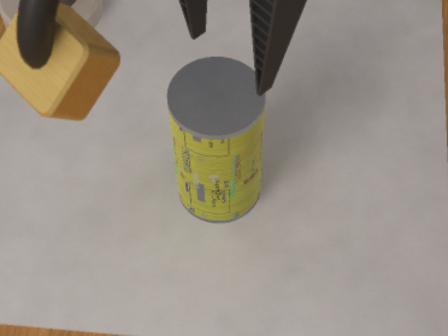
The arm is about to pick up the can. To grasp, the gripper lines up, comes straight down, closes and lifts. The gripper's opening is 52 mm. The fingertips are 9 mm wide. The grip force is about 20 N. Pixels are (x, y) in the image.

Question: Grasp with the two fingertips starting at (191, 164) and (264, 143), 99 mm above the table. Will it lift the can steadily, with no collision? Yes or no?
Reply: No
